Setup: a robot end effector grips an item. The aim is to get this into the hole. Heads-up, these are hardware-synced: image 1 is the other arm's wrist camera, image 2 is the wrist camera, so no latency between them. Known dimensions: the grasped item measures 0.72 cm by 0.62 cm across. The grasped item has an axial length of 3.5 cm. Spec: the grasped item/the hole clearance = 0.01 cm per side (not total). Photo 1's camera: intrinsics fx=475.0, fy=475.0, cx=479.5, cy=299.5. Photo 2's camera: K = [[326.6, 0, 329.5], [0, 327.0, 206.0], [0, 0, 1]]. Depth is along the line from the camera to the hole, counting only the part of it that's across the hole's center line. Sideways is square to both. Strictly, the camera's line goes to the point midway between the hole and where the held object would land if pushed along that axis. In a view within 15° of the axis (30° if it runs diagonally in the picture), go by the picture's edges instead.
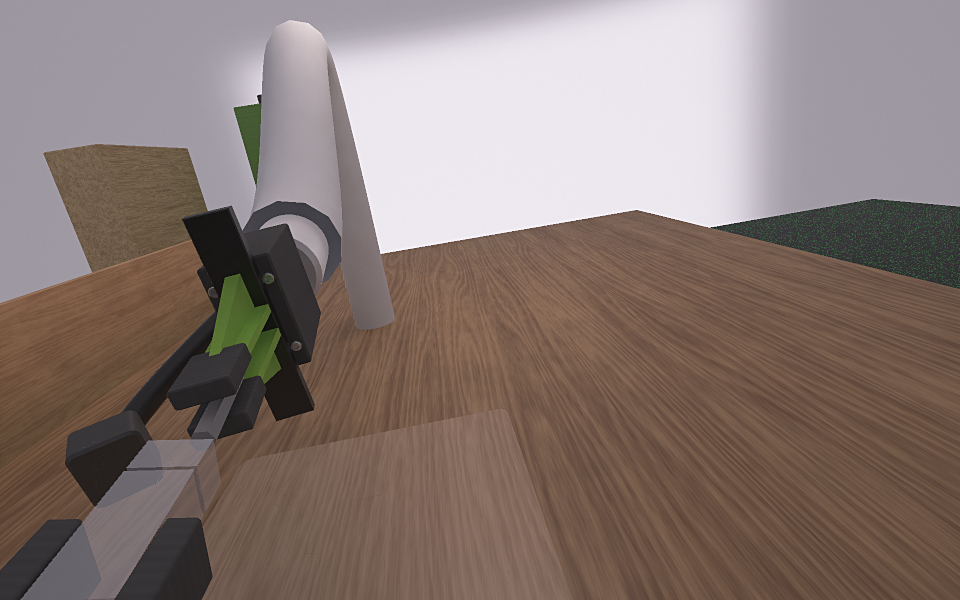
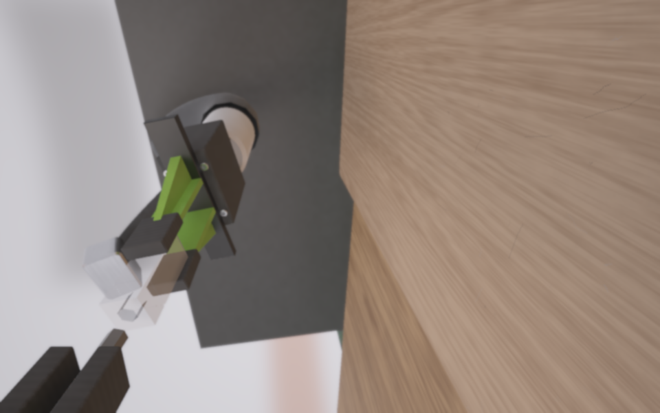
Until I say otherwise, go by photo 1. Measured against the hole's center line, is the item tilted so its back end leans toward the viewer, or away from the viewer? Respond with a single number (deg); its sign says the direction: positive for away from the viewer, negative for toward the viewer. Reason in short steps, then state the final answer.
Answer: Leading end at (202, 441)
20 mm back along its center line: (221, 401)
If it were straight, that would be at (228, 400)
The difference has a component of 3.7 px away from the viewer
At about 2.68 px/mm, that's 3.7 / 2.68 = 1.4 mm
Its back end leans asin(1.4 / 20) = 4° that way, so its leading end points toward the viewer
Answer: 4
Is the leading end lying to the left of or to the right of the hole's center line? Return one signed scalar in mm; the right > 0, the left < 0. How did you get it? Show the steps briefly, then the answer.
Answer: Leading end at (202, 441), hole at (185, 462)
Gap along the axis ≈ 8.8 mm
Pushed straight in, it lands at (188, 463)
Its miss has a component of 2.7 px to the right
Scale that way ≈ 4.08 px/mm
Offset = 2.7 / 4.08 = 0.7 mm
Answer: 0.7
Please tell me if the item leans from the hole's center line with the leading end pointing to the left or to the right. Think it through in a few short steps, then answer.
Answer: Leading end at (202, 441)
20 mm back along its center line: (221, 401)
If it were straight, that would be at (228, 400)
The difference has a component of 5.5 px to the left
At about 3.34 px/mm, that's 5.5 / 3.34 = 1.6 mm
Its back end leans asin(1.6 / 20) = 5° that way, so its leading end points to the right
Answer: Right
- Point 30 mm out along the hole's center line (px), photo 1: (228, 397)
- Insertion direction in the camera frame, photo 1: [0.12, 0.38, -0.92]
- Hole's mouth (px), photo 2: (127, 315)
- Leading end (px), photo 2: (118, 335)
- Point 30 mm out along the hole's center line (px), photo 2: (82, 393)
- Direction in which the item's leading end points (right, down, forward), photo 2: [-0.07, -0.40, 0.92]
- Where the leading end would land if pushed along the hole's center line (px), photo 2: (129, 316)
